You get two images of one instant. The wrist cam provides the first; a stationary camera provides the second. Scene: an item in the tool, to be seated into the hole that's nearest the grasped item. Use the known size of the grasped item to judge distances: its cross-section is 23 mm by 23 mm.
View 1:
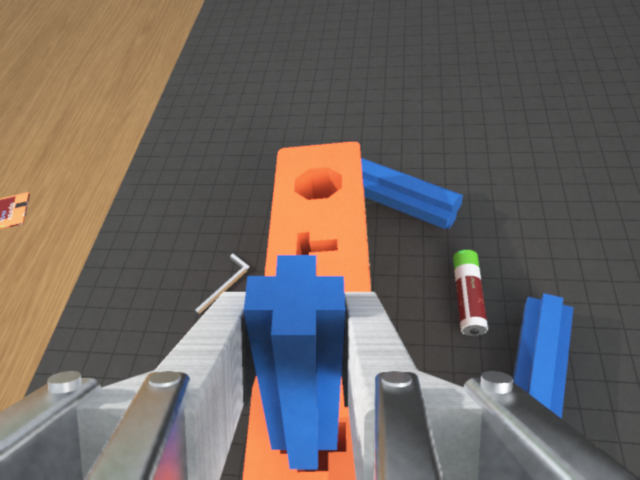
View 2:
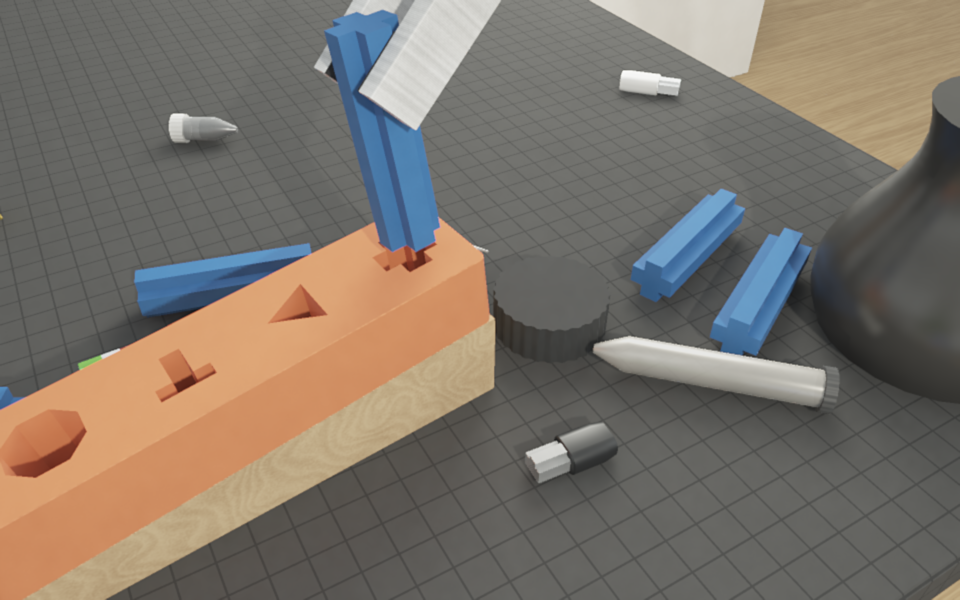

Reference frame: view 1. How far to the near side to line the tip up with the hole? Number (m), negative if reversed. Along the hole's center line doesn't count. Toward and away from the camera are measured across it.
-0.0018
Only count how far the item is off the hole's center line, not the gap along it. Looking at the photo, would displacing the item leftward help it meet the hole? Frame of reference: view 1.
No
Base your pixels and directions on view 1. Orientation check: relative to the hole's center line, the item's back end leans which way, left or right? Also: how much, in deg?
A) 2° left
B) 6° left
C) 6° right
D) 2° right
C
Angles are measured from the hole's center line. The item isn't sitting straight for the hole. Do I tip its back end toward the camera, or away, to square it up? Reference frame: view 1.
Away
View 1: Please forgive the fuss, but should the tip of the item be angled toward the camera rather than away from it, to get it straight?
Yes
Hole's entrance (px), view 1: (313, 437)
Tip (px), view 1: (304, 436)
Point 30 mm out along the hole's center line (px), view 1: (301, 401)
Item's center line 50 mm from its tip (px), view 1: (299, 368)
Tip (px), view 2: (410, 235)
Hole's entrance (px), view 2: (404, 251)
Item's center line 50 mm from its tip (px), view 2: (383, 120)
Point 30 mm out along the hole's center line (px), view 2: (393, 191)
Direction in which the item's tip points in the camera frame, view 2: [0.14, 0.78, 0.61]
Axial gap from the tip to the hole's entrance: 0.0082 m
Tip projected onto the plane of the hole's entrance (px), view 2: (413, 250)
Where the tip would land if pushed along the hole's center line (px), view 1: (307, 445)
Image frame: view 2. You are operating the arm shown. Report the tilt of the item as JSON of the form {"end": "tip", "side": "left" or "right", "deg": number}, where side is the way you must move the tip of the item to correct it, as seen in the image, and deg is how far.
{"end": "tip", "side": "left", "deg": 2}
